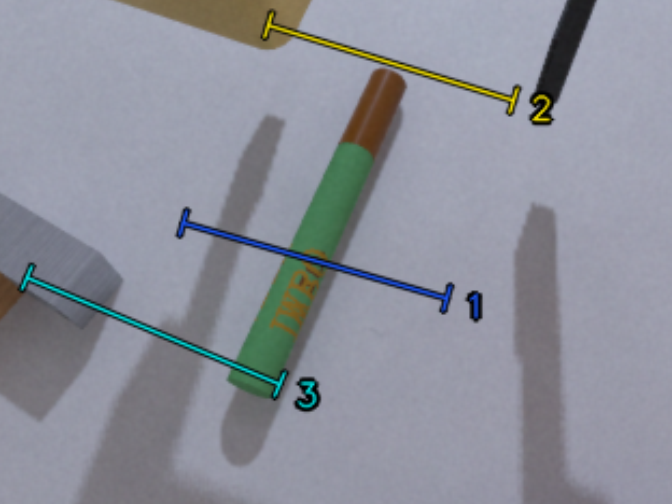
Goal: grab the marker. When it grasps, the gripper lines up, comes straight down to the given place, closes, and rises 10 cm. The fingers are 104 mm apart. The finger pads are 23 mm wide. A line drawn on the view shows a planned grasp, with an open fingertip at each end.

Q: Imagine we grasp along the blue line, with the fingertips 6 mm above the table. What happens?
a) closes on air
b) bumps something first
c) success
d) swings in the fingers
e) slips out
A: c
